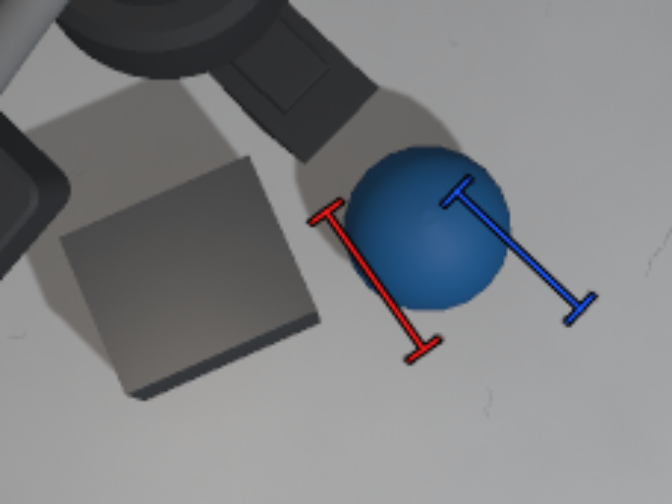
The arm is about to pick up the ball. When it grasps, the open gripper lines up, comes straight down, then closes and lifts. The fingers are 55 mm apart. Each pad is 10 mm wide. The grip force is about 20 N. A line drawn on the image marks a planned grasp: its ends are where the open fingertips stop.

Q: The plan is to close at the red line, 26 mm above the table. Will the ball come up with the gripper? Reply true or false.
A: false
